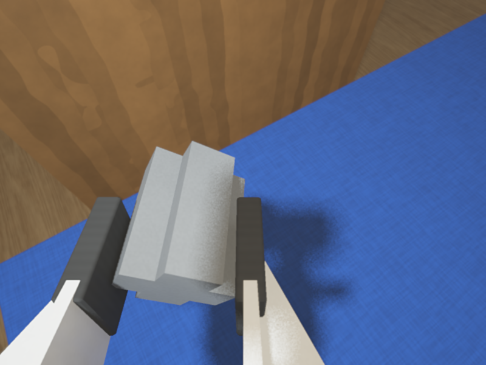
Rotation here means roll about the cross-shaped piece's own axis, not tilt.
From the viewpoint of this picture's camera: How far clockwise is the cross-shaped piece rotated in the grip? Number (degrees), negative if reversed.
29
